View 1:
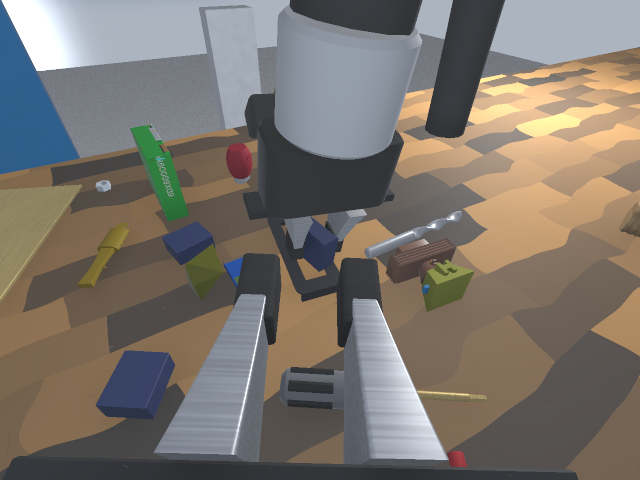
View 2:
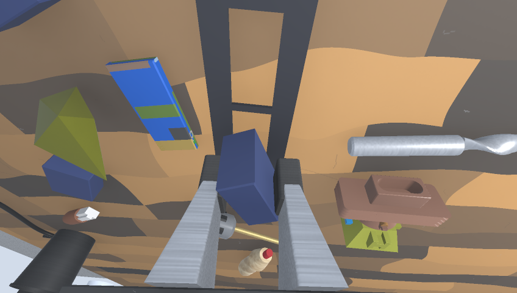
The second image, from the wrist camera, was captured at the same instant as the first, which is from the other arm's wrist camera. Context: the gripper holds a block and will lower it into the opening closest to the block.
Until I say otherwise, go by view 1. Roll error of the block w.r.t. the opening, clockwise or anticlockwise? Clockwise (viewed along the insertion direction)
Anticlockwise
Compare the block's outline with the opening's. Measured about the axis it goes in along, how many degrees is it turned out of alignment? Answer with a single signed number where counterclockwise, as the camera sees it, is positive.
+22 degrees
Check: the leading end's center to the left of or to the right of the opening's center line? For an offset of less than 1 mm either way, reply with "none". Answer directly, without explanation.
Right
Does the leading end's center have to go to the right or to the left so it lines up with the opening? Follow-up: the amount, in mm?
2 mm left
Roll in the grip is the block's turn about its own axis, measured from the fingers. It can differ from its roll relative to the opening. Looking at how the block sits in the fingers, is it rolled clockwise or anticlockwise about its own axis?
Anticlockwise
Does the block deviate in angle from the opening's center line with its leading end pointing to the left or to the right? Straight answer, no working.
Left
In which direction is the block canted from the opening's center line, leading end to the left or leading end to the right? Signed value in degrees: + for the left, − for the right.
6
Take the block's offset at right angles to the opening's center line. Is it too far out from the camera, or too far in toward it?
Too far in toward the camera, 1 mm.
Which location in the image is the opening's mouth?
(309, 261)
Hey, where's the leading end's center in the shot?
(311, 256)
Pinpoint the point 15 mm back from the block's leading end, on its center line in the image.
(314, 242)
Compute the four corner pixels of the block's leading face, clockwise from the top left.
(292, 248), (305, 241), (331, 264), (318, 271)
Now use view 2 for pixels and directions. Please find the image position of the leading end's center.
(251, 154)
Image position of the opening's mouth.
(250, 141)
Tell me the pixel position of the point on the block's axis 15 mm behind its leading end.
(251, 180)
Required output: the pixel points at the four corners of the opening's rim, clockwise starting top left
(231, 110), (271, 114), (264, 166), (233, 162)
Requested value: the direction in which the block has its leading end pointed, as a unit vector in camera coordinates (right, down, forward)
[-0.01, -0.74, 0.68]
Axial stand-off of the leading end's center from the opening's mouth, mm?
7 mm
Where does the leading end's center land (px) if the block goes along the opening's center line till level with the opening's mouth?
(253, 144)
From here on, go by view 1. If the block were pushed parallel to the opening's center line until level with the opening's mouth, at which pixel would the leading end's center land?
(311, 262)
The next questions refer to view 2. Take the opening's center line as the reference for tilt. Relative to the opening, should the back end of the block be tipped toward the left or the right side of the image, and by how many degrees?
Toward the left side, 6 degrees
